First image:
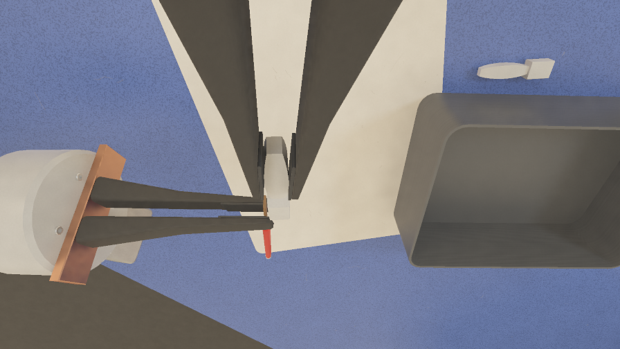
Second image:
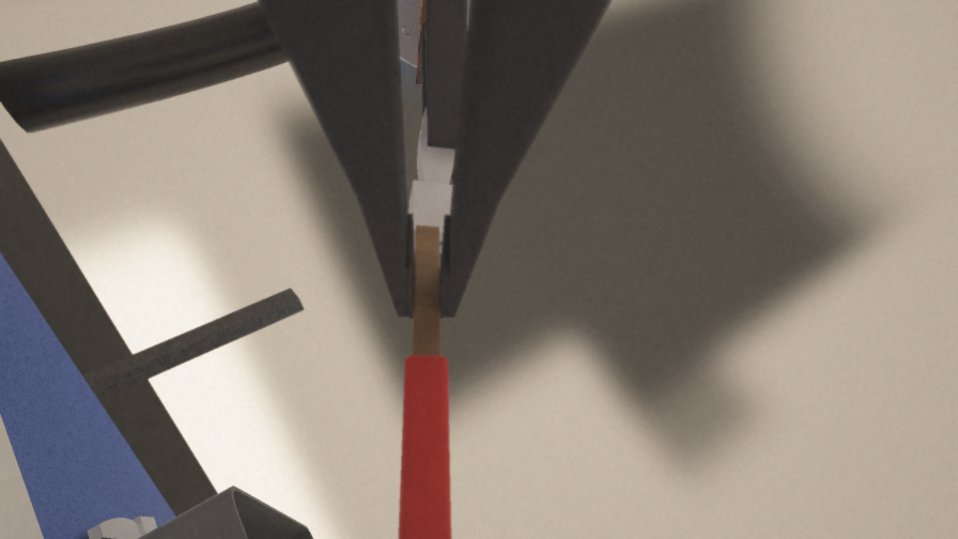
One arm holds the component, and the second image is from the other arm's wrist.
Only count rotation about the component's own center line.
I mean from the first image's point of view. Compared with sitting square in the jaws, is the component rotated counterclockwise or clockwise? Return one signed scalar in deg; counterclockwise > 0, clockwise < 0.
3
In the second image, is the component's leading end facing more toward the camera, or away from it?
Toward
